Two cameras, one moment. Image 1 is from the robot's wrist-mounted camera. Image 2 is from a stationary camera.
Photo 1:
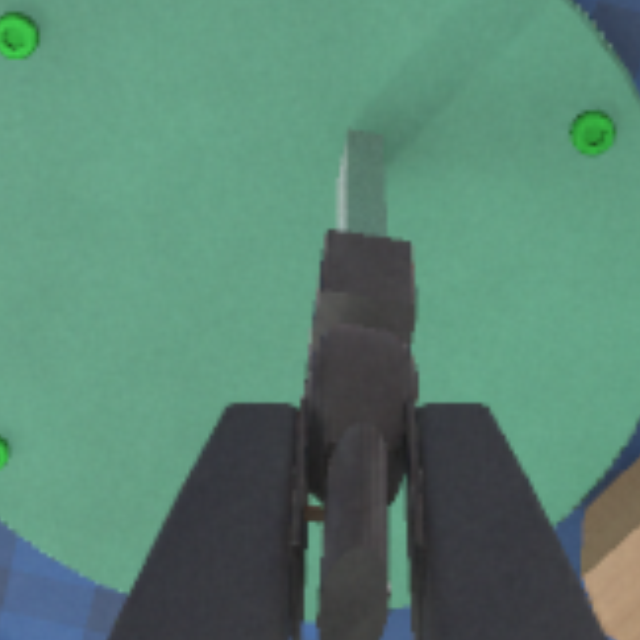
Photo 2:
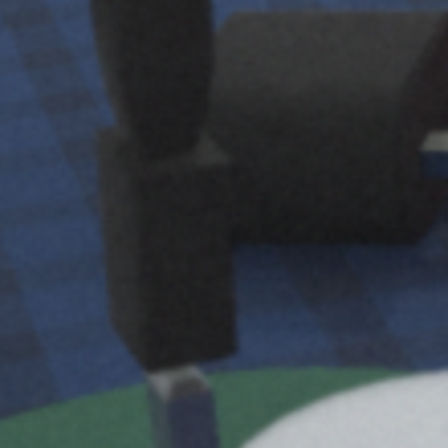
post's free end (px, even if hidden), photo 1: (361, 274)
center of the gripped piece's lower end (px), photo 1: (361, 286)
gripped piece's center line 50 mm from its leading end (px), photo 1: (356, 496)
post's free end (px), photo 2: (177, 369)
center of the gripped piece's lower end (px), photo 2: (173, 338)
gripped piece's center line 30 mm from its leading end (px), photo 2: (153, 50)
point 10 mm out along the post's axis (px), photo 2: (165, 273)
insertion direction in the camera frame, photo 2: [0.10, 0.93, 0.35]
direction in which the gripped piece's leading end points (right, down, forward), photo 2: [0.04, 0.90, 0.42]
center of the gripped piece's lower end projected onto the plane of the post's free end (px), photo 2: (176, 369)
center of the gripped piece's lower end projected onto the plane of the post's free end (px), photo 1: (361, 274)
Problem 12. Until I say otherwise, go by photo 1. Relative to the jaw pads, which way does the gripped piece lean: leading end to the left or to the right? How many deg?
right, 1°
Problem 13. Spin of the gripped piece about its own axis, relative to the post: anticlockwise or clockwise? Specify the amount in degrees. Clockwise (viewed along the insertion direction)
anticlockwise, 1°
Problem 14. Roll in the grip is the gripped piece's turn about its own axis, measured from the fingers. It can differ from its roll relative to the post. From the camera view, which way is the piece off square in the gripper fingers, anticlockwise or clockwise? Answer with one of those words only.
clockwise
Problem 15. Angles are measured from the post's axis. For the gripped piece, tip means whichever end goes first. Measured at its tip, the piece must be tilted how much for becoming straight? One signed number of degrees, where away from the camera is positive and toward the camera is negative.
-6°
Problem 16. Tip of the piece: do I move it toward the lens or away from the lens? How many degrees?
Toward the lens, 6°
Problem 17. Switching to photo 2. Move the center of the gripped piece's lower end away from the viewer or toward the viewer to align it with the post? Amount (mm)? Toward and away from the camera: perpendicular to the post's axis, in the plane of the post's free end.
0.0 mm
